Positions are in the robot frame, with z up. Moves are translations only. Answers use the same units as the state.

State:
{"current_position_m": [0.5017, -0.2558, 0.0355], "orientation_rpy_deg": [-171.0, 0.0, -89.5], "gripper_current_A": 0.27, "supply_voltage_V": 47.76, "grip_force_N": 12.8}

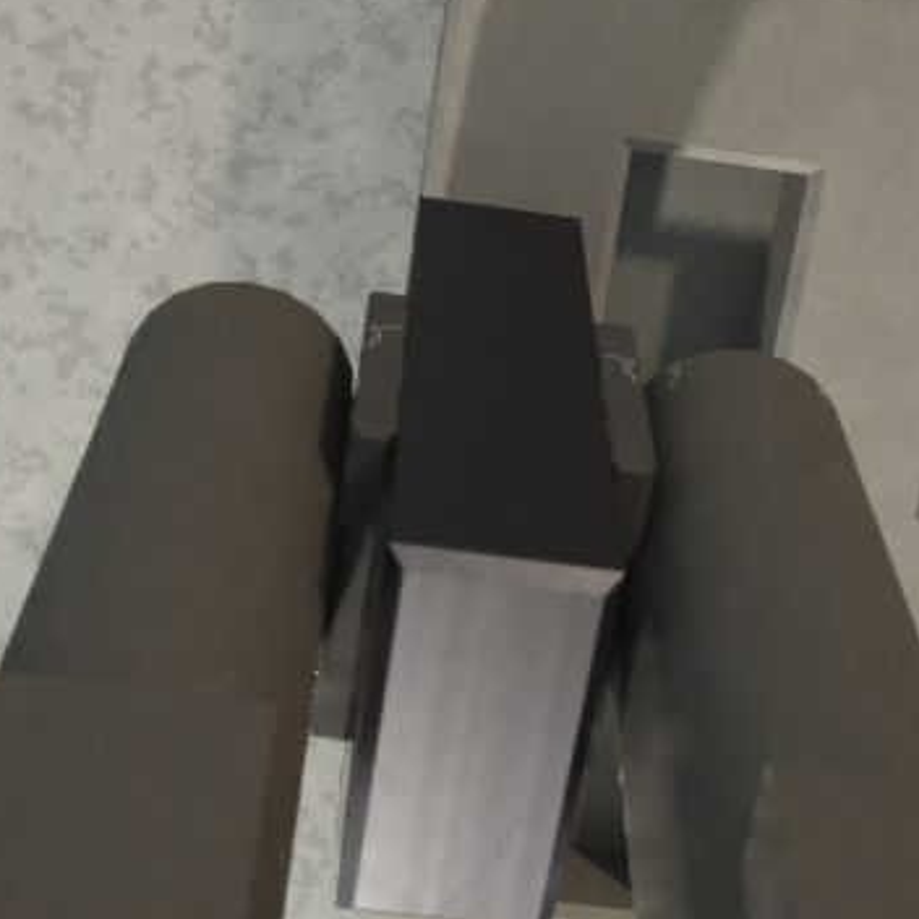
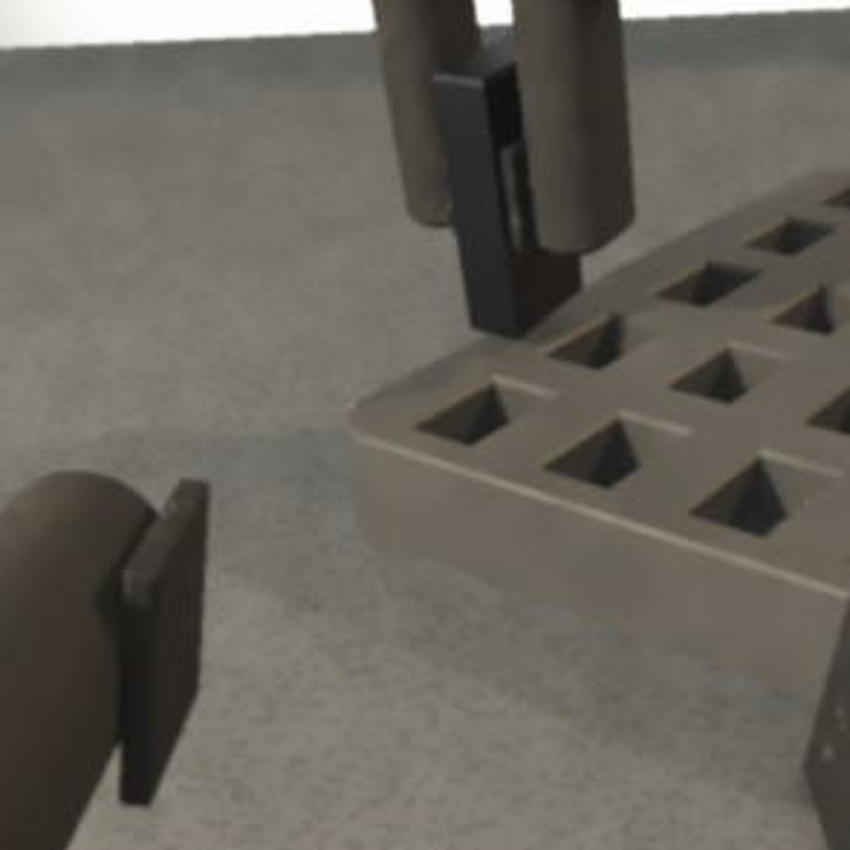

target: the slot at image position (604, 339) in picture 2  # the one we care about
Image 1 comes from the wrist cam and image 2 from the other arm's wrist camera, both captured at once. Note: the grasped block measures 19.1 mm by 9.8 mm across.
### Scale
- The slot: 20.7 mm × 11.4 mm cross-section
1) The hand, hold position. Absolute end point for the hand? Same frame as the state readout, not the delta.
[0.5017, -0.2558, 0.0355]
